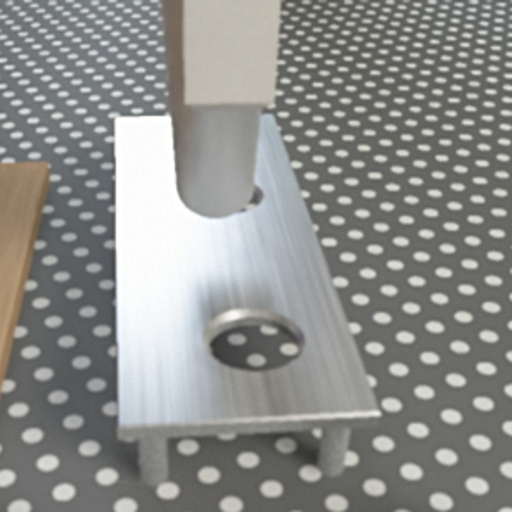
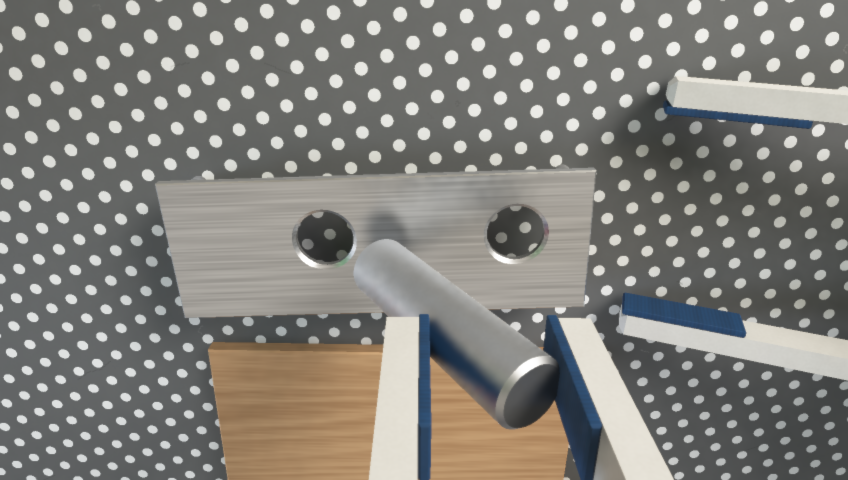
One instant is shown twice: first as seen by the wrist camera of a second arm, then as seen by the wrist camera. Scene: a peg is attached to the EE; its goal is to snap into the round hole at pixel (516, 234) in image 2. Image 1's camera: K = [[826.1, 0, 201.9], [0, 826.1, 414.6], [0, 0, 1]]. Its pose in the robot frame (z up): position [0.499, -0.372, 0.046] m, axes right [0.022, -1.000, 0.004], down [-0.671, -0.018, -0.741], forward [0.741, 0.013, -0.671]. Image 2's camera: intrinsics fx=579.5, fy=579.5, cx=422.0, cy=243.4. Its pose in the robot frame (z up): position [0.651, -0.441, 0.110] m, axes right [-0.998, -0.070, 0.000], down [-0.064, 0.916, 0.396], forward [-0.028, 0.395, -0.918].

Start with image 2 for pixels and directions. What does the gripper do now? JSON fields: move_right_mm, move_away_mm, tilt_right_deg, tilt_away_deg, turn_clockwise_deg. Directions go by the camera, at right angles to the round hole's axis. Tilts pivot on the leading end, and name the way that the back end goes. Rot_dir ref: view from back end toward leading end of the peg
{"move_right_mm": 39.2, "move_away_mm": -0.6, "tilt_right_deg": -31, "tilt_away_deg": -6, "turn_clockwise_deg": 0}
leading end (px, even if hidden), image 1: (214, 186)
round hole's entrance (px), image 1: (253, 338)
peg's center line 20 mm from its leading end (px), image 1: (214, 128)
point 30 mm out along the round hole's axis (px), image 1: (262, 185)
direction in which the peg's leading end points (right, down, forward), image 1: [0.01, 0.28, 0.96]
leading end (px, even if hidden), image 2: (379, 265)
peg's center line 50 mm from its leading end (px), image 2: (491, 361)
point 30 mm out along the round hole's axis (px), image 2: (534, 282)
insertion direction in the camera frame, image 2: [0.00, -0.40, 0.92]
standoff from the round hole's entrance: 10.3 mm
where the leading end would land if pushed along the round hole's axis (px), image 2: (381, 250)
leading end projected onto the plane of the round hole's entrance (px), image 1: (213, 231)
